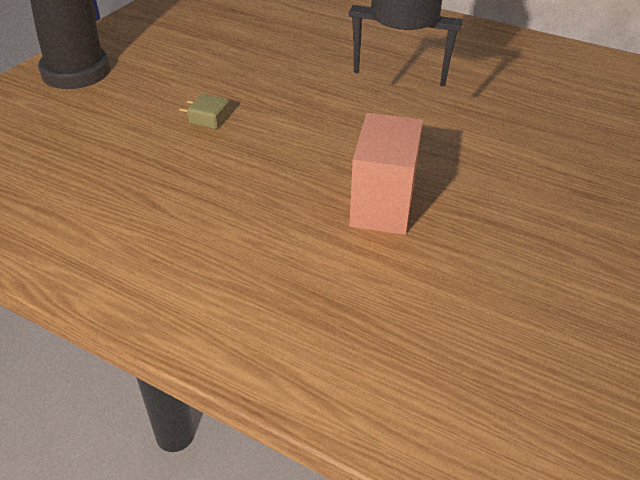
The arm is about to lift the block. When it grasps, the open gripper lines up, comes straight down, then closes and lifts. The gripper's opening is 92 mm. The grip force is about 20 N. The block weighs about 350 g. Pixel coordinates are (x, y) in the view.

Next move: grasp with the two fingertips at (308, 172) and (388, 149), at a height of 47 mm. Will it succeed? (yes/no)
no
